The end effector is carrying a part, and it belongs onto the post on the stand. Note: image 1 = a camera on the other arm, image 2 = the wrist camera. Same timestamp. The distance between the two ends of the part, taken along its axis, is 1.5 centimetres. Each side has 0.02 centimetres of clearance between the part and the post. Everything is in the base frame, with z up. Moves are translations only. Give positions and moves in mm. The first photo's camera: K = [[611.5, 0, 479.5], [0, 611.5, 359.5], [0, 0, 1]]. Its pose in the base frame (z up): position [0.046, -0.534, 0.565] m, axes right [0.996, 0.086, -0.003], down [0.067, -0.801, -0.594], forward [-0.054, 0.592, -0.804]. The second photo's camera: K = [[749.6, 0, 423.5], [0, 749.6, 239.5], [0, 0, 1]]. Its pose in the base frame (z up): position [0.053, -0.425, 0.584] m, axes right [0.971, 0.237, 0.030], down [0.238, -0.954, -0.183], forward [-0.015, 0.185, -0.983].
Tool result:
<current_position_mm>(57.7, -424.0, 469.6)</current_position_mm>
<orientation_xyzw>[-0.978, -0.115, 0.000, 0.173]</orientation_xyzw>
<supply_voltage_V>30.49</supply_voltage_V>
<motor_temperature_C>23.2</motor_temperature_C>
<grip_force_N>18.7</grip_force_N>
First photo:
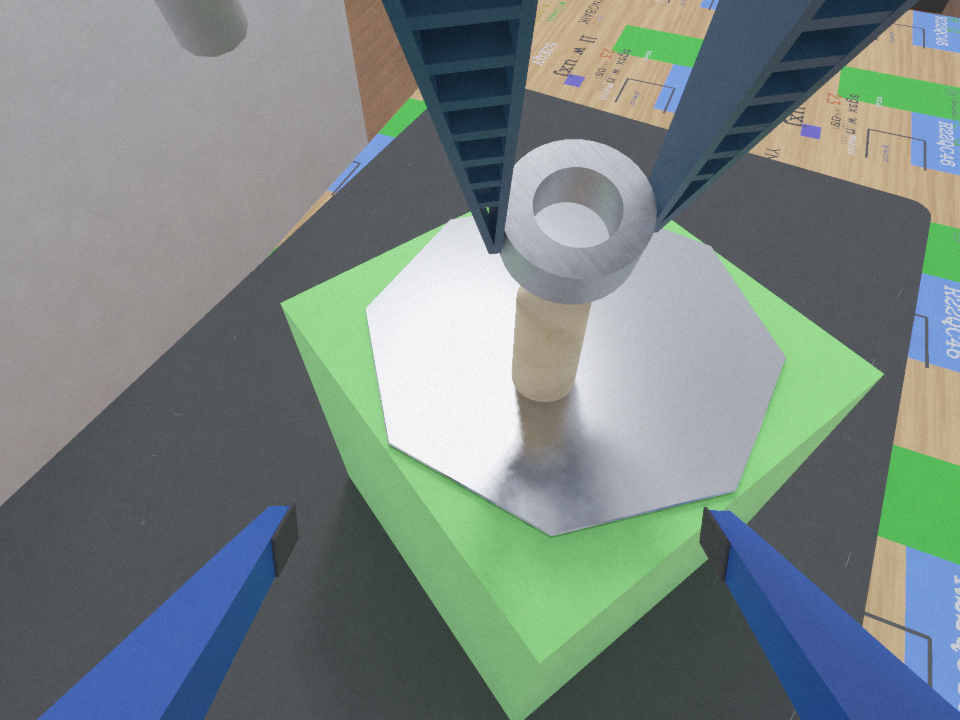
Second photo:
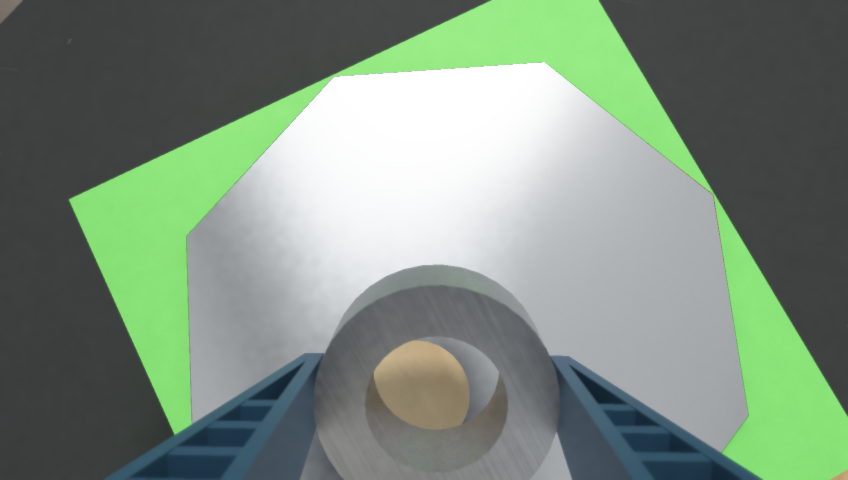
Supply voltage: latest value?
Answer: 30.49 V
